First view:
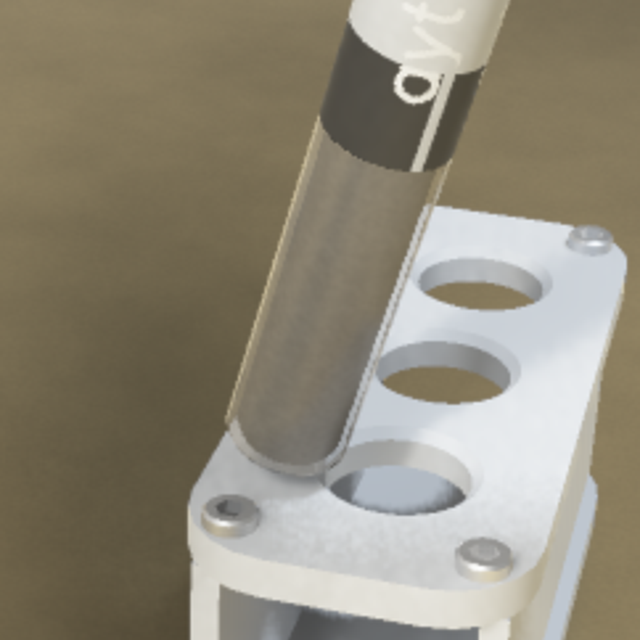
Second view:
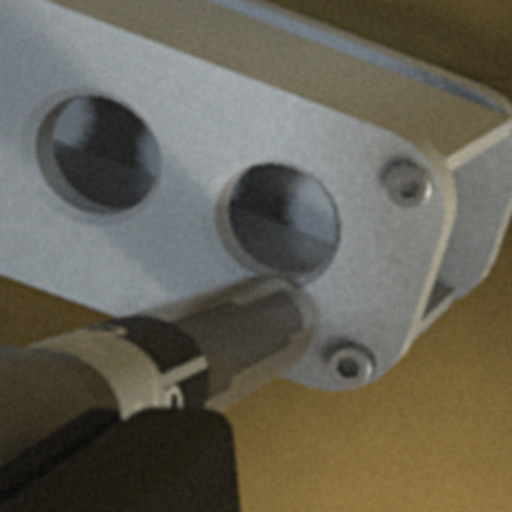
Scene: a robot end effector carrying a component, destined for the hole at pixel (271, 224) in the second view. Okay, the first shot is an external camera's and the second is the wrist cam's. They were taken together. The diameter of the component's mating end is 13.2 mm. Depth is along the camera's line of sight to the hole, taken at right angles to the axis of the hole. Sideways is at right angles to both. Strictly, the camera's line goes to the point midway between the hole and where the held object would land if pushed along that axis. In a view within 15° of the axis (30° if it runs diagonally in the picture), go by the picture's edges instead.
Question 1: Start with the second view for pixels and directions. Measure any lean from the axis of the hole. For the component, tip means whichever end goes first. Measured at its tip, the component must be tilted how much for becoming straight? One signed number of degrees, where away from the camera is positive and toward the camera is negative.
-15°

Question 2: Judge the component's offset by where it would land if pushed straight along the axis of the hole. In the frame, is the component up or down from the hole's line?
It's down from the line in the frame.

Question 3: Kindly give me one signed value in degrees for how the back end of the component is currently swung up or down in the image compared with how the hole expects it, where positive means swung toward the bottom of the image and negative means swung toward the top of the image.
-4°

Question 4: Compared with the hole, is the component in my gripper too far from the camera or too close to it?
It's too far from the camera.
